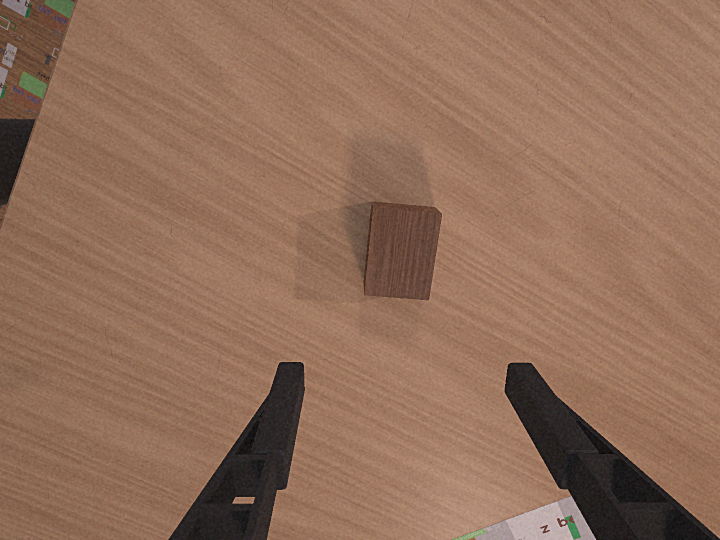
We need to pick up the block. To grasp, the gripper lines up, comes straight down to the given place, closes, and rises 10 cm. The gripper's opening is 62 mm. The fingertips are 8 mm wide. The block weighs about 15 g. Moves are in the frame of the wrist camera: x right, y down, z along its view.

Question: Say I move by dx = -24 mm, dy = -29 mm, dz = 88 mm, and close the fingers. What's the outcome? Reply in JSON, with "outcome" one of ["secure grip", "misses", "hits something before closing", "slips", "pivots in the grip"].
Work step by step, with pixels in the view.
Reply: Open fingertips: (280, 278) and (401, 279)
Their height above the table: 5 mm
Way in: a finger hits the block at (405, 298).
Answer: {"outcome": "hits something before closing"}

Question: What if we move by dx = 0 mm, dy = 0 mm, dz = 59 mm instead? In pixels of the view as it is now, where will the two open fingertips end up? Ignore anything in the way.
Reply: (321, 344) and (460, 344)

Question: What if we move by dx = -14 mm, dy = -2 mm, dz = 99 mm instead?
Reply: (301, 328) and (416, 328)

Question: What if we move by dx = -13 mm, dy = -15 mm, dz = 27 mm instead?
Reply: (277, 319) and (444, 320)

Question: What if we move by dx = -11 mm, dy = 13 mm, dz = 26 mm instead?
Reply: (283, 394) and (451, 394)

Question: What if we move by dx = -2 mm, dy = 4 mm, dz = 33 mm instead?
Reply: (310, 366) and (470, 367)

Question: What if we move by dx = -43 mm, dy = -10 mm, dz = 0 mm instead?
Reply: (164, 345) and (366, 345)

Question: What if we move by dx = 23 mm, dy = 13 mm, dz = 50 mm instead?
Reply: (373, 377) and (518, 377)

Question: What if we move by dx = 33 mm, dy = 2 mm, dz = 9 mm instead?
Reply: (409, 377) and (597, 378)
